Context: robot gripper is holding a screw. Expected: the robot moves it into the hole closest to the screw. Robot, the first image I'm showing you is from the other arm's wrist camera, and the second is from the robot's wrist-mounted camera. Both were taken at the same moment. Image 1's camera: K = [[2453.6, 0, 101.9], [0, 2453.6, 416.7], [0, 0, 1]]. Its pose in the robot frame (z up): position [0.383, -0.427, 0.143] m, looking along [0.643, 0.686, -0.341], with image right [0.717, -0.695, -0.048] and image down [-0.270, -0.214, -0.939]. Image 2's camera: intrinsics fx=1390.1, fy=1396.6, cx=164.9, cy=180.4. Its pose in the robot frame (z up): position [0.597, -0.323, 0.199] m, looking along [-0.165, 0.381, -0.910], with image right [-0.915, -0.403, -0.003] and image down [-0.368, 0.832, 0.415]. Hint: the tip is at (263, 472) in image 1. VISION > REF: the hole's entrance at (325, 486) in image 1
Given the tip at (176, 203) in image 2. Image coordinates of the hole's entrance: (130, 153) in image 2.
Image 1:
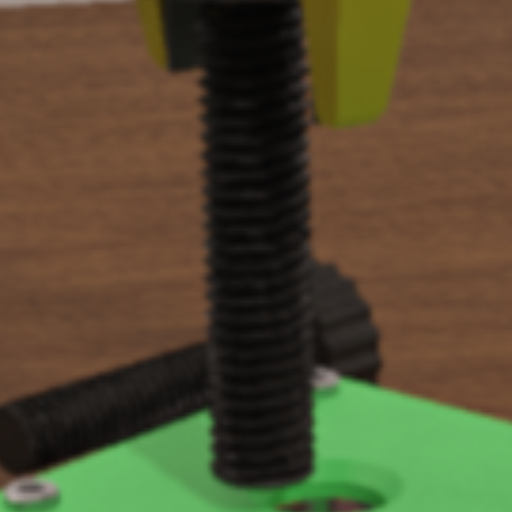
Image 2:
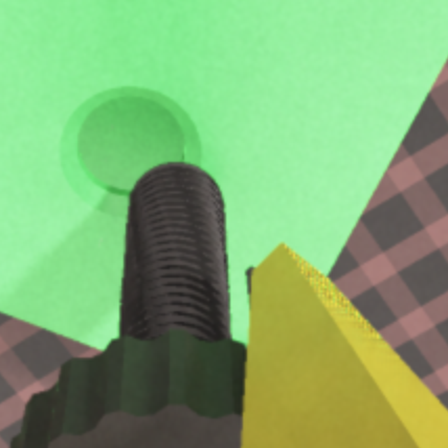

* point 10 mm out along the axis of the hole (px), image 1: (323, 402)
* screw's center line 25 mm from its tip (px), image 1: (257, 252)
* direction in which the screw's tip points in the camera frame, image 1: [0.05, 0.94, 0.33]
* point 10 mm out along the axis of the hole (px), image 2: (128, 187)
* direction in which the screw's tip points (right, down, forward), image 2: [0.01, -0.42, 0.91]
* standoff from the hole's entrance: 3 mm
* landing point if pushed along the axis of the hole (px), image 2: (176, 192)
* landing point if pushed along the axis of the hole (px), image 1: (264, 500)
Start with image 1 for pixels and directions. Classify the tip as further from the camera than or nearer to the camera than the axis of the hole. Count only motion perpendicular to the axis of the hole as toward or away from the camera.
nearer
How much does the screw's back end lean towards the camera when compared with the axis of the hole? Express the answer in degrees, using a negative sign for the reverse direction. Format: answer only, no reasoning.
-1
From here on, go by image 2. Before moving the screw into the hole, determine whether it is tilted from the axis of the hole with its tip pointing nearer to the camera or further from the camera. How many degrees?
0°
